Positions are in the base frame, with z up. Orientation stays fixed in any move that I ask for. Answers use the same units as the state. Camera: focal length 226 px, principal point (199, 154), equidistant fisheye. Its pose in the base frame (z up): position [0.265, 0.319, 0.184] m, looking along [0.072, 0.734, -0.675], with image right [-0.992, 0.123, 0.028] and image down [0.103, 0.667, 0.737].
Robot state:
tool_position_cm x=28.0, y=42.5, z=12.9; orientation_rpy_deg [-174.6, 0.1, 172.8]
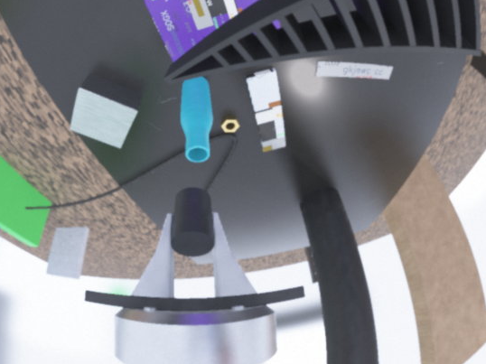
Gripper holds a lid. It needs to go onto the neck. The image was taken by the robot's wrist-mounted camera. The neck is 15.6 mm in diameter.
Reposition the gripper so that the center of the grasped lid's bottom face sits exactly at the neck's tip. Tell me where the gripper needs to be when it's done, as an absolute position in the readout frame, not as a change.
x=27.6, y=42.2, z=9.7
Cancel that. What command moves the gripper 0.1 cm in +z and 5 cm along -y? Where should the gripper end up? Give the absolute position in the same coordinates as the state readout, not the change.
x=28.0, y=37.5, z=13.0
